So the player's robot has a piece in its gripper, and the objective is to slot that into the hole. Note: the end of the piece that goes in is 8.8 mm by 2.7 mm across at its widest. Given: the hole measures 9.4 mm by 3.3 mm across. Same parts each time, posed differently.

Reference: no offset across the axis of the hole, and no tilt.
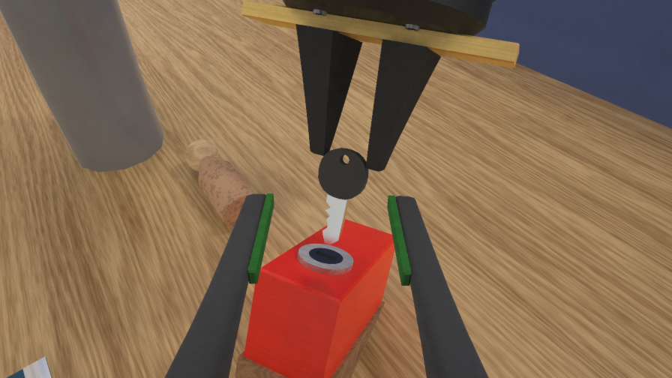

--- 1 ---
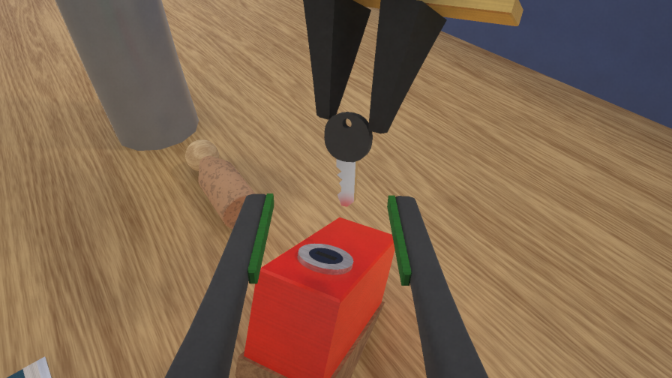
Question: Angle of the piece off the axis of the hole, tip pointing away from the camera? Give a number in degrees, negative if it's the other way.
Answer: 7

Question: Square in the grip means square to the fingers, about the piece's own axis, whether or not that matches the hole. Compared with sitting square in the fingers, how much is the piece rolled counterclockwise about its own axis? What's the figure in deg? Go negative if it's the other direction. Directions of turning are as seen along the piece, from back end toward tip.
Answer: 5

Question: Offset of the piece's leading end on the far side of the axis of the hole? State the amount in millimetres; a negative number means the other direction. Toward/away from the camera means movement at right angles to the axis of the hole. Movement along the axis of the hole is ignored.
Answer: 11

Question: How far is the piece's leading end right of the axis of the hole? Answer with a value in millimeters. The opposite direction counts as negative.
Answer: 4
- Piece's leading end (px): (345, 205)
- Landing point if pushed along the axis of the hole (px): (336, 247)

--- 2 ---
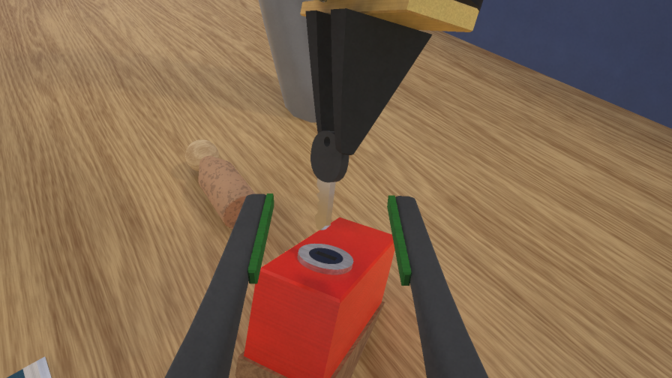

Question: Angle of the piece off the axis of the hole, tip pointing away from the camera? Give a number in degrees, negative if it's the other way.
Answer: -2

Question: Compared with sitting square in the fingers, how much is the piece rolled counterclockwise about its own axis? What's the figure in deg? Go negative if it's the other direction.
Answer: 18

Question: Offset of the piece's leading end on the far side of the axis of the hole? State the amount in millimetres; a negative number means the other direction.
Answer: -1

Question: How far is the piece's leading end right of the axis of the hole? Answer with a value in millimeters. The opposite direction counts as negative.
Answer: -4
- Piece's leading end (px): (320, 228)
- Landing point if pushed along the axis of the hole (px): (315, 254)

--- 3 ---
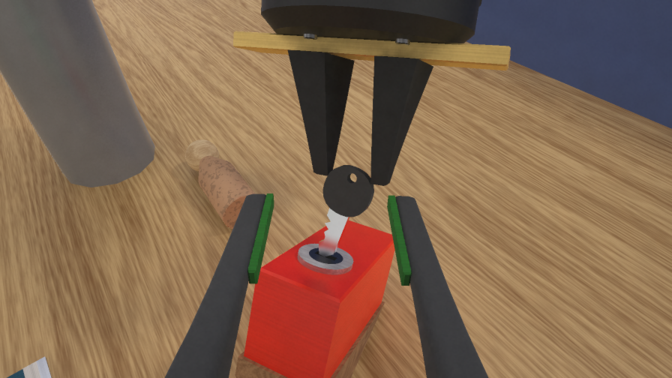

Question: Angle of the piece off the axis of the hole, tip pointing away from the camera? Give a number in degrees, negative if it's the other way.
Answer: 3

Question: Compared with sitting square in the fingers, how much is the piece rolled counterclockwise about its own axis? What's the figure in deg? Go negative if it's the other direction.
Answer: 0

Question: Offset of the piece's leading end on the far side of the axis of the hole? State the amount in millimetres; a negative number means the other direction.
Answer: 0

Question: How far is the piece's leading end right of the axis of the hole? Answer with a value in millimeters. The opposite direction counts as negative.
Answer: -1
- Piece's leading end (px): (323, 254)
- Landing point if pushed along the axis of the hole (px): (322, 255)

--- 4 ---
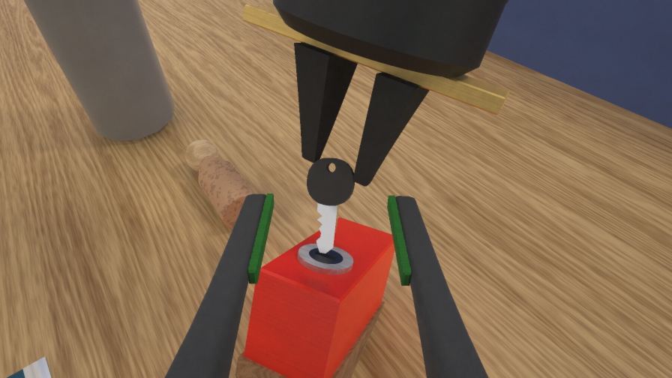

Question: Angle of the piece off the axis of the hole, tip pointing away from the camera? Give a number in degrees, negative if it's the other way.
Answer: -11

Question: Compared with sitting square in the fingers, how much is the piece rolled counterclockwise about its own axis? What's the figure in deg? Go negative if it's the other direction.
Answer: 3

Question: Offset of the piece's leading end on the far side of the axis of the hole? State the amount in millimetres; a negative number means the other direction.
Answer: 2

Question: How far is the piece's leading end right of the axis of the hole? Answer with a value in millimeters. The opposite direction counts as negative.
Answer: -1
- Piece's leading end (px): (323, 252)
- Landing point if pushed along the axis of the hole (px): (323, 253)

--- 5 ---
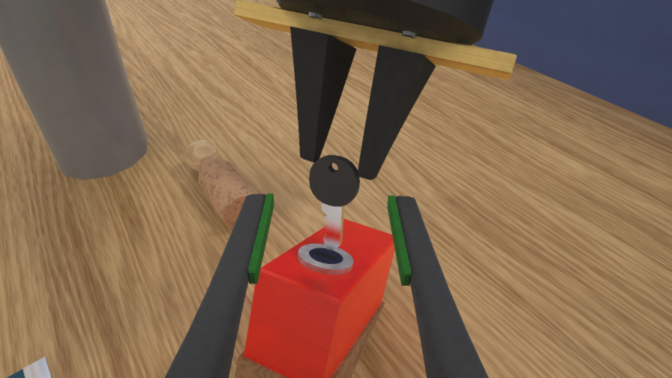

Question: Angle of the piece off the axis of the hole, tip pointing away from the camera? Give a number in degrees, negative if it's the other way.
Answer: 7

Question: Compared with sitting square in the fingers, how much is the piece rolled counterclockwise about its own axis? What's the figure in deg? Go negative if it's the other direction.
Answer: 1

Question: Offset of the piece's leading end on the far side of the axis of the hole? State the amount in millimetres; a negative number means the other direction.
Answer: 0

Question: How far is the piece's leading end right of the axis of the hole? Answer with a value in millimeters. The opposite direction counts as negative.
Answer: 1
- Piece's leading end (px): (330, 248)
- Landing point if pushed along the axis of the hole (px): (329, 256)

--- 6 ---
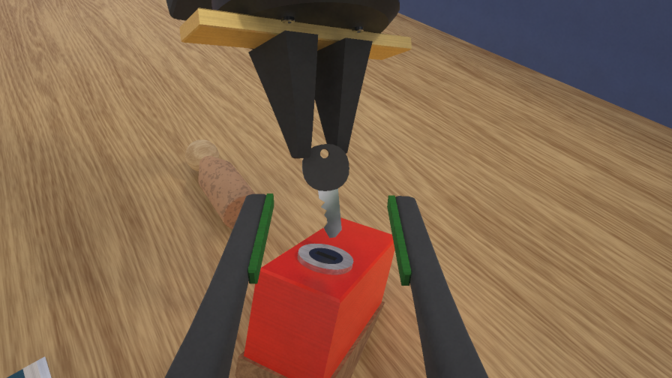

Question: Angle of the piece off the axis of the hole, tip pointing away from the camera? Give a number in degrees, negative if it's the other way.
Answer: -11

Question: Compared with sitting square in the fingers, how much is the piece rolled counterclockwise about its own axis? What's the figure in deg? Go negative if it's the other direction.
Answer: -28

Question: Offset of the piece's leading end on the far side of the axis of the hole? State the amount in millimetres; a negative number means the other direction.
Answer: 7

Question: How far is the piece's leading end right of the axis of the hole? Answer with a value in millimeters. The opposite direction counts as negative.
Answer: 1
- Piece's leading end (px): (332, 237)
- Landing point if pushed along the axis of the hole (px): (329, 249)

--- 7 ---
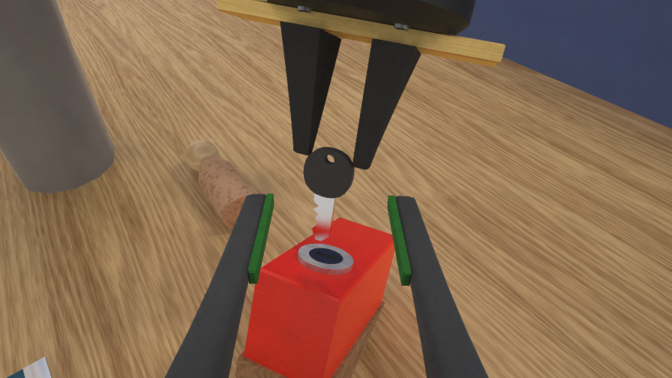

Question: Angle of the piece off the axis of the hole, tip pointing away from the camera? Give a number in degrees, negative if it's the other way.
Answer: 7

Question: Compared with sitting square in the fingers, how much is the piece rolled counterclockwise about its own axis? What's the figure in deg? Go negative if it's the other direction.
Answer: -2

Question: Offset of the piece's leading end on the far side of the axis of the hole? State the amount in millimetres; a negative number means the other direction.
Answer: 3

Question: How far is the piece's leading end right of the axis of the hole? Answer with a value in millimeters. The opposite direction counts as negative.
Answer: -4
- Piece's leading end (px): (319, 238)
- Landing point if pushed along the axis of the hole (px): (316, 251)
